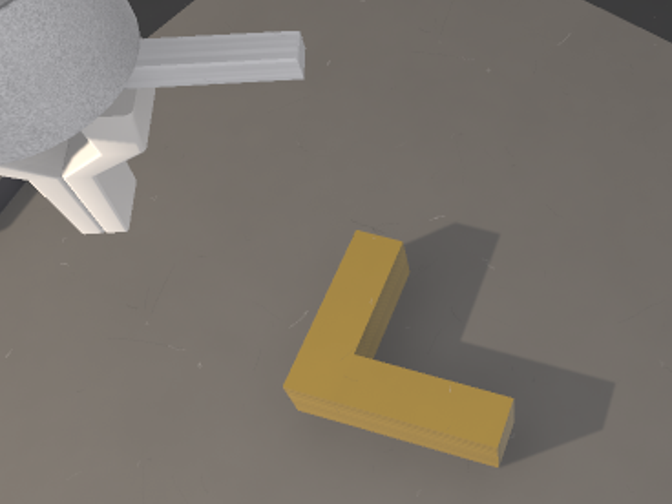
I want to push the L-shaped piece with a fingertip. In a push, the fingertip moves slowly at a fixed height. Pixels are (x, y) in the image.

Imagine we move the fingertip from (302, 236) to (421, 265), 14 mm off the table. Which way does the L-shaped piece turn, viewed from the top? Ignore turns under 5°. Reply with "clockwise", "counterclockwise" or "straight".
clockwise
